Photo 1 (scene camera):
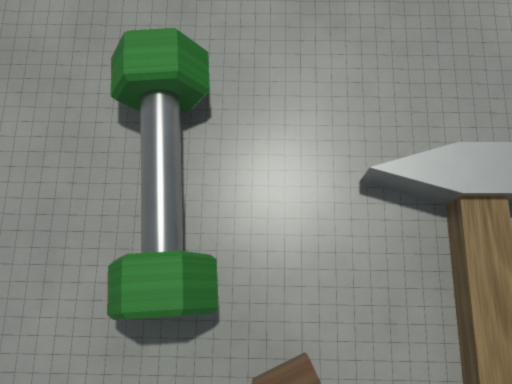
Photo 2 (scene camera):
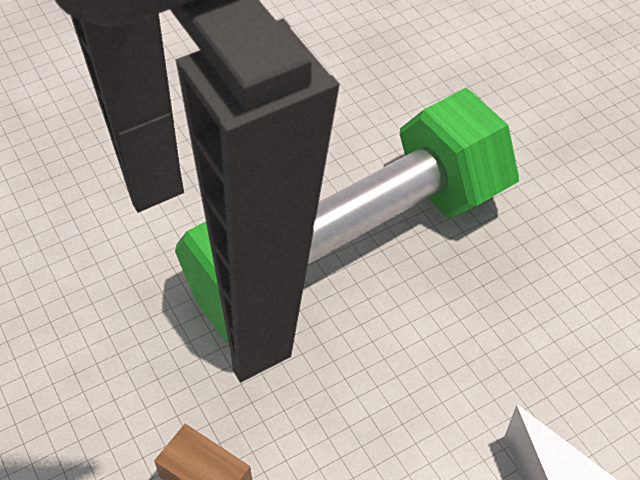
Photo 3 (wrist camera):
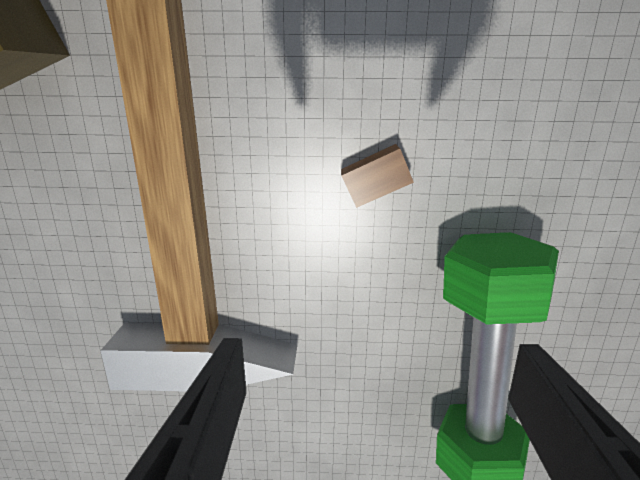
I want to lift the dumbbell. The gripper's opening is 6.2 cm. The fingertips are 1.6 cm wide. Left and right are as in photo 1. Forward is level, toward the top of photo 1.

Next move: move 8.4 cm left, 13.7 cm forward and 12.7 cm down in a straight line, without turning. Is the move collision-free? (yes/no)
yes
